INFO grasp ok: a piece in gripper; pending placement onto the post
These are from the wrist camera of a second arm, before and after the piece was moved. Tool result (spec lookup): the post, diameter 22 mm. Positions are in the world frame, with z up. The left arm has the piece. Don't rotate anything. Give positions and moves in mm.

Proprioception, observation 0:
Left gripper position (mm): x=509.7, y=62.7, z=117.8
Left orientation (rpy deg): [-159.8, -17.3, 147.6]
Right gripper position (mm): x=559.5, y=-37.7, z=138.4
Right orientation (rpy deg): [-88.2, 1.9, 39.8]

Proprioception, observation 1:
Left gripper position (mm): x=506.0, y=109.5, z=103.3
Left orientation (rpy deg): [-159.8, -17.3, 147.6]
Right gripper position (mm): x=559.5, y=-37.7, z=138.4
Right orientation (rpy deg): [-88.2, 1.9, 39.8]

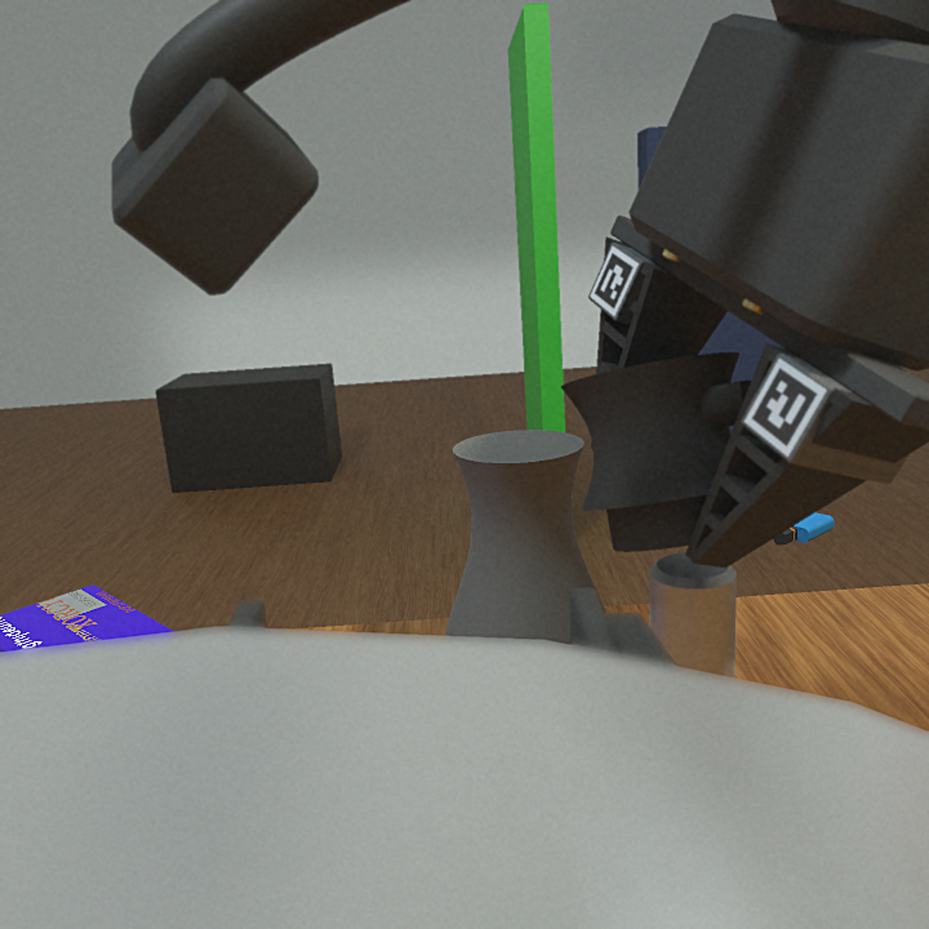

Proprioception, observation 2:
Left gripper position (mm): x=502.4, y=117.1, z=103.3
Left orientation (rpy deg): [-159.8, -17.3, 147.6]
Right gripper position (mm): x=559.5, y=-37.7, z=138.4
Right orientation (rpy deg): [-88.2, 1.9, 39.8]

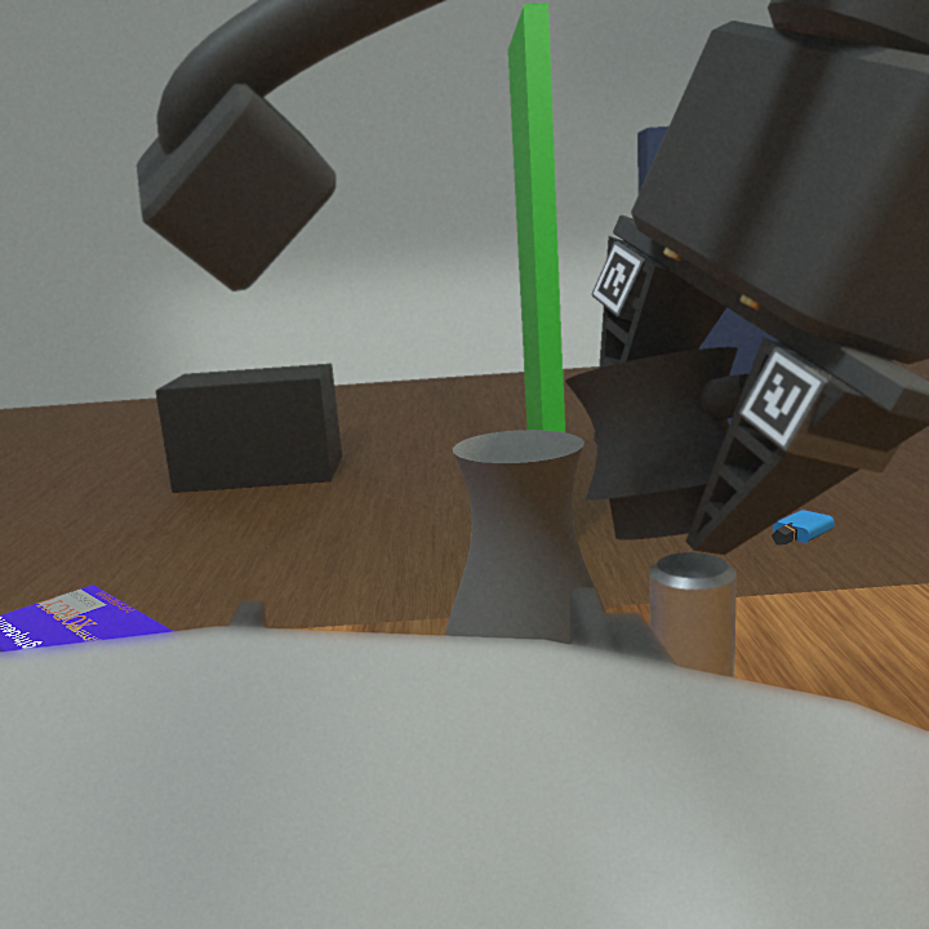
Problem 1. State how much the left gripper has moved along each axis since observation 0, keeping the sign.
x=-7.3, y=54.4, z=-14.5
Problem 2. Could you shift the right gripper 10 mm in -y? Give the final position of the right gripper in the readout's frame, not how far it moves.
x=559.5, y=-47.7, z=138.4
